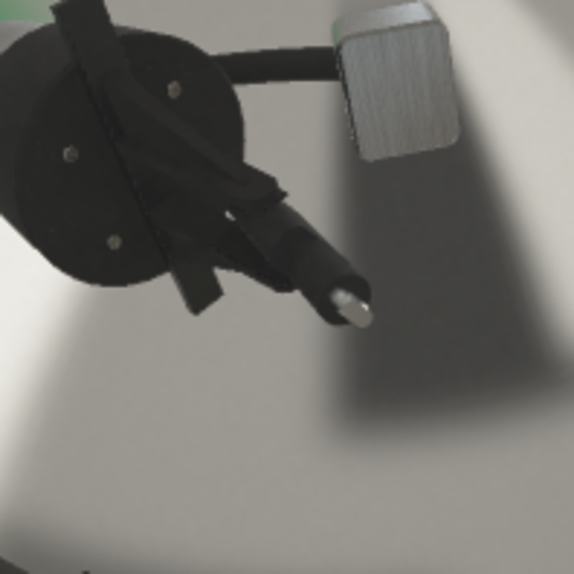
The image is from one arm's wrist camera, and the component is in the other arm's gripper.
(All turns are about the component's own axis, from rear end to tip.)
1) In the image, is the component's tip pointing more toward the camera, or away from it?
toward

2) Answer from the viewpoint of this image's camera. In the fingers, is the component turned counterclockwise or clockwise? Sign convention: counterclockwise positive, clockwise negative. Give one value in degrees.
28

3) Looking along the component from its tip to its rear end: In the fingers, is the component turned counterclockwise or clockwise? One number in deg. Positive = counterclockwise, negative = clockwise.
28

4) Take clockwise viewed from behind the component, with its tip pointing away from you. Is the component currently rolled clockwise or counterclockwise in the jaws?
clockwise
